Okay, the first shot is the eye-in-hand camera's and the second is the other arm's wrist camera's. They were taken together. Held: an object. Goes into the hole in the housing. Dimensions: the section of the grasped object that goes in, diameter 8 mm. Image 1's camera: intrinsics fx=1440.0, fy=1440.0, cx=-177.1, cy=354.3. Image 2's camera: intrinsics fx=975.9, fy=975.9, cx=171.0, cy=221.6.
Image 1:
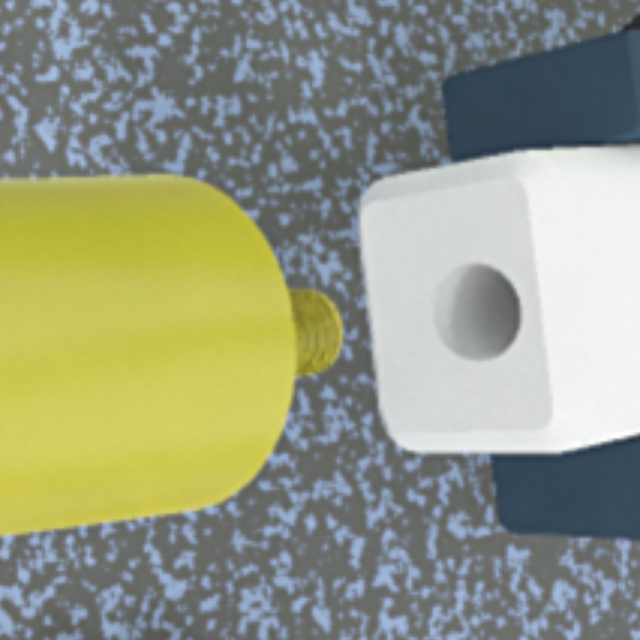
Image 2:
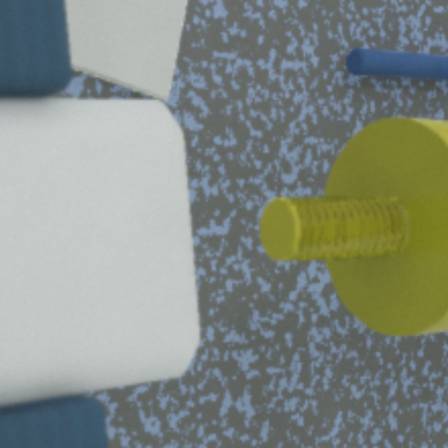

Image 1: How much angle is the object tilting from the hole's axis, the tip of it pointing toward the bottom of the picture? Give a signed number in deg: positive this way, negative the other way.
2
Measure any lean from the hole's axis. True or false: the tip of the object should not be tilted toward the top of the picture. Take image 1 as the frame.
False
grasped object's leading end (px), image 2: (277, 229)
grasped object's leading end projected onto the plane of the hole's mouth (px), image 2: (141, 240)
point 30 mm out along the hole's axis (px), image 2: (370, 219)
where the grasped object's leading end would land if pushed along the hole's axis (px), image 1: (440, 312)
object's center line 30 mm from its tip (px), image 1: (51, 352)
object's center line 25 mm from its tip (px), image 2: (430, 225)
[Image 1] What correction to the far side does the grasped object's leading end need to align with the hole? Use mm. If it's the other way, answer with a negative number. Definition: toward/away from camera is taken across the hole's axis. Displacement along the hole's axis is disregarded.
-4
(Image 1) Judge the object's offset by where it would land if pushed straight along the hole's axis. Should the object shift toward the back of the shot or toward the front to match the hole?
Toward the front
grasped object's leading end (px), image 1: (308, 331)
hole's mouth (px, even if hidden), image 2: (158, 235)
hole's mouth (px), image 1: (475, 312)
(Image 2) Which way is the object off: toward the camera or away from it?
Away from the camera, 4 mm.
